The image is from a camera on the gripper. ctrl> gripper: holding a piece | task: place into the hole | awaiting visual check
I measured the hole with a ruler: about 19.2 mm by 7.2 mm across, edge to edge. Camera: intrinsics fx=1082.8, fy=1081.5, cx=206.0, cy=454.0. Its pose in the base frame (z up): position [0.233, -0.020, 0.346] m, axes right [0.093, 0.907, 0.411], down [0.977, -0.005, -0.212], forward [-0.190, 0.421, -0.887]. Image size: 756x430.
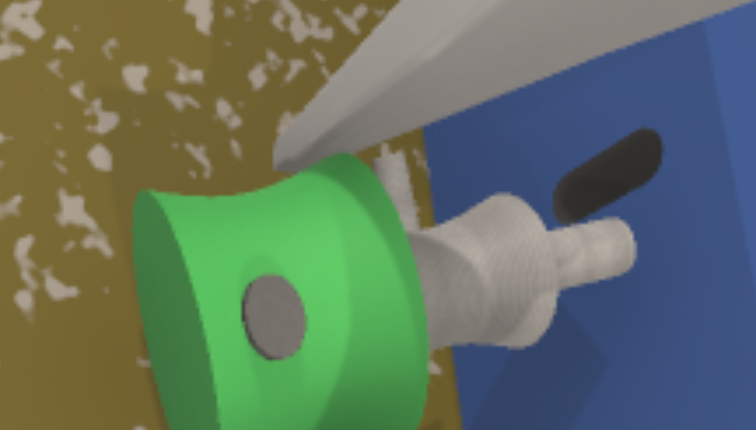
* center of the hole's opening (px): [604, 178]
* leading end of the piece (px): [593, 253]
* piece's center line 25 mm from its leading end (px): [409, 293]
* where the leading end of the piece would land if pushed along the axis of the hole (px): [617, 255]
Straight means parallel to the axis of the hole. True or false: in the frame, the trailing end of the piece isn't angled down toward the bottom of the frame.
False
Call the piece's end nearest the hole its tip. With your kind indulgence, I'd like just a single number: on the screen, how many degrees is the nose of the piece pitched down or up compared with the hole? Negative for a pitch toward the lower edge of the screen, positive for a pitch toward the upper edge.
+17.1°
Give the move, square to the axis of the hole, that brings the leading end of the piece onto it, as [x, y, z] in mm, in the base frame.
[-10.6, 0.1, 0.0]
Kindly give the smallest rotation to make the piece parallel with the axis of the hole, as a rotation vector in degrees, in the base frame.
[-17, 0, -10]
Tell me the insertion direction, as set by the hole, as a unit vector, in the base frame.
[0.01, 1.00, 0.00]
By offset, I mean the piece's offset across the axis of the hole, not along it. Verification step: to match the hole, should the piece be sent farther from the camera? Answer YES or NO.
YES
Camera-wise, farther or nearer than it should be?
Nearer
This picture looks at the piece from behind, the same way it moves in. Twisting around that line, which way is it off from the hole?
Clockwise.
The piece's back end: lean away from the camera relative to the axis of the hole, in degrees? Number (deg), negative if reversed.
9.8
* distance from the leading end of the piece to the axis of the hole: 10.6 mm
